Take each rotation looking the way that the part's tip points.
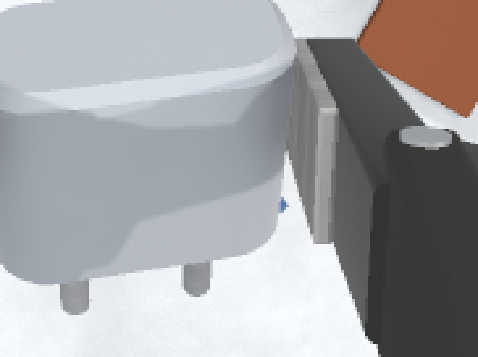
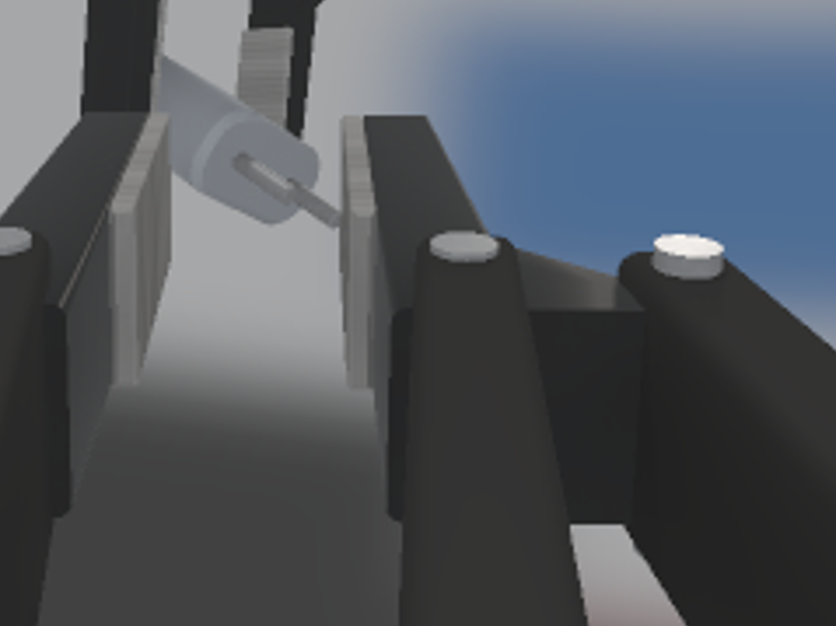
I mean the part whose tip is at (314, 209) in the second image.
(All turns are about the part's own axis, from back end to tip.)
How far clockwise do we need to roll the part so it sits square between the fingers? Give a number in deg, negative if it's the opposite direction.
+12
